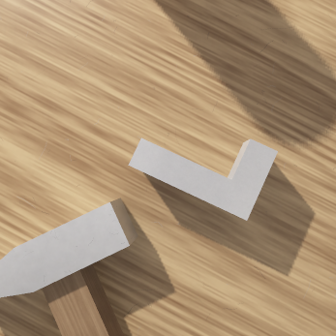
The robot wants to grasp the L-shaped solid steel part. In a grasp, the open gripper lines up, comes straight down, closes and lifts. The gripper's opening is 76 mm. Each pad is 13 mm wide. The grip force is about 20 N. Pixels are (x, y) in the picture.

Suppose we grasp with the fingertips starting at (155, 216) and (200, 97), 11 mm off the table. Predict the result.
It's held firmly, and lifts cleanly.
